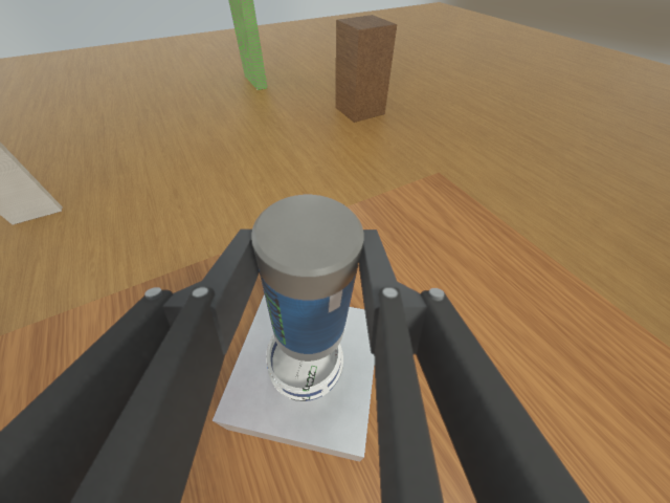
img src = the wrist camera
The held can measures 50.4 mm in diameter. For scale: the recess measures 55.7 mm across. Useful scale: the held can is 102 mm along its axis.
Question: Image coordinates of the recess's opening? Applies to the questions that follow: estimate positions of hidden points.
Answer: (304, 351)
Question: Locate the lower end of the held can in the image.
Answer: (309, 327)
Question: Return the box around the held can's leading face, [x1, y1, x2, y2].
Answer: [276, 299, 341, 359]
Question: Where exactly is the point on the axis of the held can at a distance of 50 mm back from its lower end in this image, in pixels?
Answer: (309, 289)
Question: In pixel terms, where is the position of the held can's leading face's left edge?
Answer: (276, 333)
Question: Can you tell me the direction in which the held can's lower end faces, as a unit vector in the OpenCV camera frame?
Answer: [-0.07, 0.64, 0.77]
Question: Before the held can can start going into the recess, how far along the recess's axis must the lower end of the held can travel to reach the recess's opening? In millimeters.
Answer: 35.4 mm
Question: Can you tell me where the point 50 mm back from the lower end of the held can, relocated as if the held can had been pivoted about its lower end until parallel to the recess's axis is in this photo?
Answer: (303, 289)
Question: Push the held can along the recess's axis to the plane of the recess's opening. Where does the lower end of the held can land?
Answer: (311, 346)
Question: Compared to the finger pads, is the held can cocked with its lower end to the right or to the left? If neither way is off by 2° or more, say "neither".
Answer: Left
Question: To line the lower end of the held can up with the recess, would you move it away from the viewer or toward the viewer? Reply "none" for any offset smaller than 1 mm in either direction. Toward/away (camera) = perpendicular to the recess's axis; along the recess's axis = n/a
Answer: Toward
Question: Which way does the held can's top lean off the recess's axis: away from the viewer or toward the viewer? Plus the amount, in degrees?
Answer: Toward, 1°
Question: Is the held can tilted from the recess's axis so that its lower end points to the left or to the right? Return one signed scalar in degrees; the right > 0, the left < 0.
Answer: -3
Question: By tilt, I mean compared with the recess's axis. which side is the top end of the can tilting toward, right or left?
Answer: right
